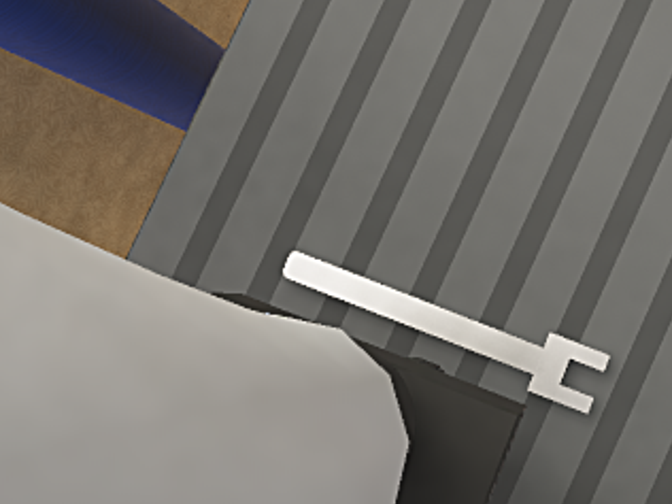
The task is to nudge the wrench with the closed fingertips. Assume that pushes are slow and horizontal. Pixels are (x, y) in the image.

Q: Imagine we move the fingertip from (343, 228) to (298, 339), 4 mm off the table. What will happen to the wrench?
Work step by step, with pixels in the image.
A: In the image, it goes mostly down.
The center of mass is at (457, 329).
The push's line passes left of the center of mass.
Pushing down, left of the center of mass, turns it counterclockwise.
Answer: It slides, and turns counterclockwise by about 25° (seen from above).
